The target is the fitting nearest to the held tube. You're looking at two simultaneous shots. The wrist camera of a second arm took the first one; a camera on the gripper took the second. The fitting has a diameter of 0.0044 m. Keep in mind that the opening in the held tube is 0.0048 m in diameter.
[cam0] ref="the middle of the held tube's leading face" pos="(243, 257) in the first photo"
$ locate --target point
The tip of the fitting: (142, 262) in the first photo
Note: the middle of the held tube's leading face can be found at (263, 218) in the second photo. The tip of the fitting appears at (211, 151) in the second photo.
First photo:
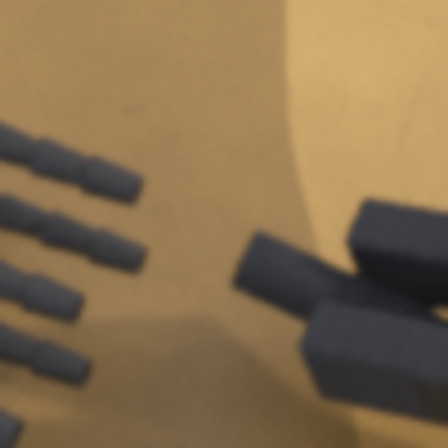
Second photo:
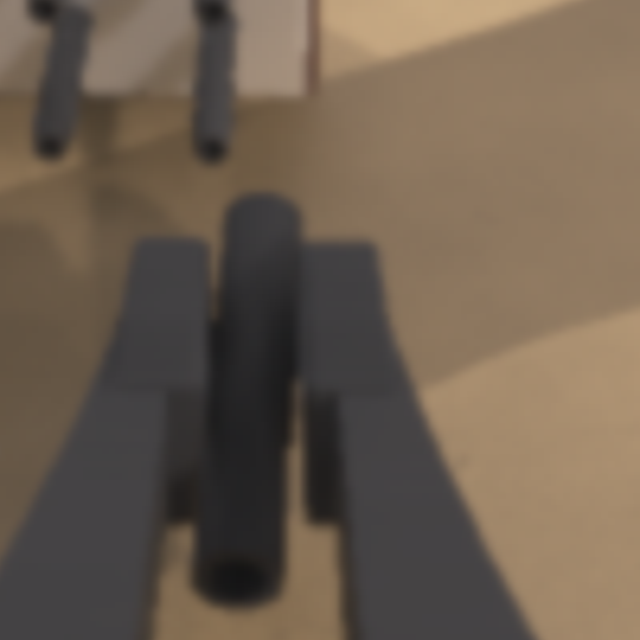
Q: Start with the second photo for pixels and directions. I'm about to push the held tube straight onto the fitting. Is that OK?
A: No. Tilt the held tube's back end 2.1° to the right and 7.2° toward the viewer, pivoting on its leading end. Move the held tube 4.9 mm to the left. Then slide it straight on.
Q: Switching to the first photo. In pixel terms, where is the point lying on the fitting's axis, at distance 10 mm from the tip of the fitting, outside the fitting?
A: (225, 292)
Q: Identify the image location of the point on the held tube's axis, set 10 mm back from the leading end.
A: (325, 296)
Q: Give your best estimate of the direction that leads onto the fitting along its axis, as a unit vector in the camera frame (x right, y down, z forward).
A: [-0.92, -0.35, 0.20]
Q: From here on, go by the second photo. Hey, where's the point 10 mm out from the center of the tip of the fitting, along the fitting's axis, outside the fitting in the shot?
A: (207, 214)
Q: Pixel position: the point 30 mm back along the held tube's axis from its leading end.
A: (243, 487)
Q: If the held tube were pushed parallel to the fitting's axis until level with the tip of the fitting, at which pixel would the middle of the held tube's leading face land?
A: (264, 155)
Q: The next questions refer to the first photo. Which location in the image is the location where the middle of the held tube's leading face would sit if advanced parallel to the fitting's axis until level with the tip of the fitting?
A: (159, 227)
